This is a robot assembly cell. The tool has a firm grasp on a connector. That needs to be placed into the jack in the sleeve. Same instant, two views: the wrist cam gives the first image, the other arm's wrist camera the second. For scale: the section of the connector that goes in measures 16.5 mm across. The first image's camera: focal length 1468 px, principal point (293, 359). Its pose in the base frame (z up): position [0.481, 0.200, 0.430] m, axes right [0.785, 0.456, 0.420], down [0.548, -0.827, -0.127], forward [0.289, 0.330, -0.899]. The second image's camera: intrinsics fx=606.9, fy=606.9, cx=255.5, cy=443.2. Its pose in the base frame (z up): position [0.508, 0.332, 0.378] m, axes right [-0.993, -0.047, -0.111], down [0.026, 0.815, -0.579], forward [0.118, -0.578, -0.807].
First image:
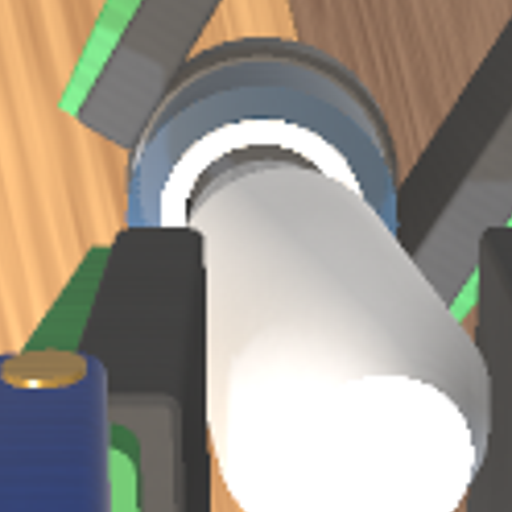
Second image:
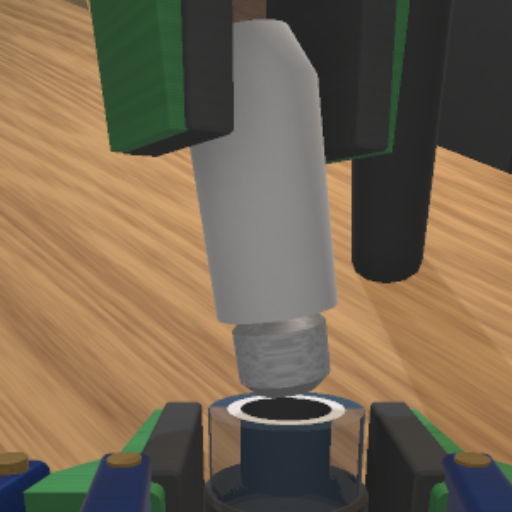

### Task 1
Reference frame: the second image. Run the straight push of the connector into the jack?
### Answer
No. Tilt the connector's rear end 7.7° right and 3.8° away from the camera, pivoting on its leading end. Then guide it straight in.
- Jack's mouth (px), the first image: (262, 221)
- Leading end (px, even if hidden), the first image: (262, 231)
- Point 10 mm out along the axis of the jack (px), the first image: (261, 248)
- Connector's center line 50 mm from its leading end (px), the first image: (361, 436)
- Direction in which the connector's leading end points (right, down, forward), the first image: [-0.16, -0.37, 0.91]
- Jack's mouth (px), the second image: (286, 408)
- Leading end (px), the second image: (286, 387)
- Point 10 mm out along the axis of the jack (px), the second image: (287, 354)
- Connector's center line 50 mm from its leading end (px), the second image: (247, 73)
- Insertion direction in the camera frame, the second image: [0.00, 0.95, 0.31]
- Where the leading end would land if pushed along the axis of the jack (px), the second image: (286, 408)
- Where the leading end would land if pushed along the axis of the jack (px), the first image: (262, 221)
